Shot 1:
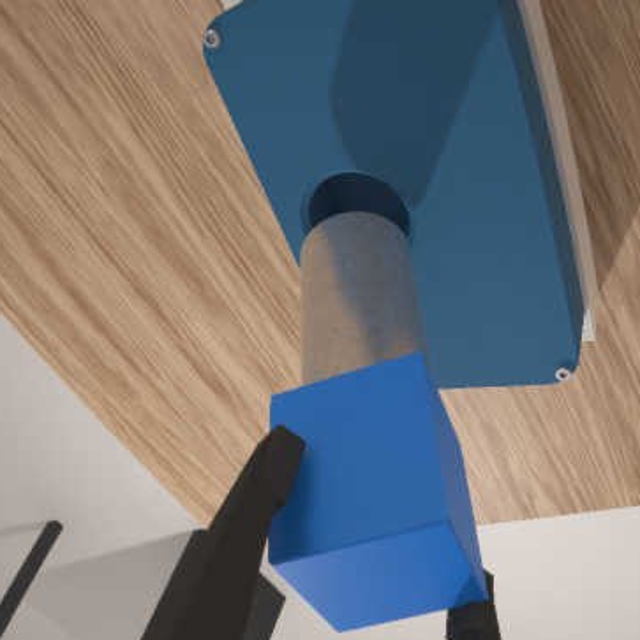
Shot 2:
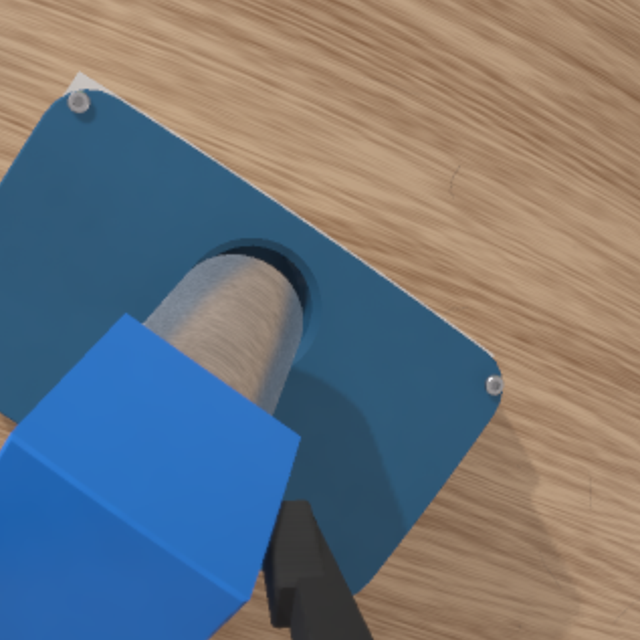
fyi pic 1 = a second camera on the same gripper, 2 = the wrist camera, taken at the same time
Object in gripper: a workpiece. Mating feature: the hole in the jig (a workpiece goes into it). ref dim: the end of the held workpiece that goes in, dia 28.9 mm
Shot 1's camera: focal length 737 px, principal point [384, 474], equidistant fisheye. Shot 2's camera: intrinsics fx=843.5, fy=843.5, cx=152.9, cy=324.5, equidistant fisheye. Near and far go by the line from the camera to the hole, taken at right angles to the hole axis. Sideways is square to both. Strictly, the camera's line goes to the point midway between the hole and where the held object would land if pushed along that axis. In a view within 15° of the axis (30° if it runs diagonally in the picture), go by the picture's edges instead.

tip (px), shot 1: [355, 257]
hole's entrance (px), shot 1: [356, 222]
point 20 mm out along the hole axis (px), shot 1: [333, 261]
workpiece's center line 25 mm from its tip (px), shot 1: [361, 318]
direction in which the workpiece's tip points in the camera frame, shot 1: [-0.08, -0.80, 0.60]
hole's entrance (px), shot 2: [250, 310]
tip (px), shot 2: [236, 319]
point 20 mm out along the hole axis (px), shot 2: [261, 325]
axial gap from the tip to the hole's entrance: 12.8 mm
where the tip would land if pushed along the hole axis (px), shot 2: [231, 309]
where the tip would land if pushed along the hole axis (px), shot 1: [368, 232]
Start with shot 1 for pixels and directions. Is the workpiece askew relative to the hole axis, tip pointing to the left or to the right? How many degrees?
19 degrees left
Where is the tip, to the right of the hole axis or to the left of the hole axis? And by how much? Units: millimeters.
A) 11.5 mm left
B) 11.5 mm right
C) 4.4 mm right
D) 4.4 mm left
C
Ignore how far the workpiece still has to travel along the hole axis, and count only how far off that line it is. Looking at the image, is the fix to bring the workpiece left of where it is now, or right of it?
The fix is to bring it left.
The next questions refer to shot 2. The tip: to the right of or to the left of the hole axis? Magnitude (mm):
4.5 mm left
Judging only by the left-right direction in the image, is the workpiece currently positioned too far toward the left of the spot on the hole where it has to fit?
Yes
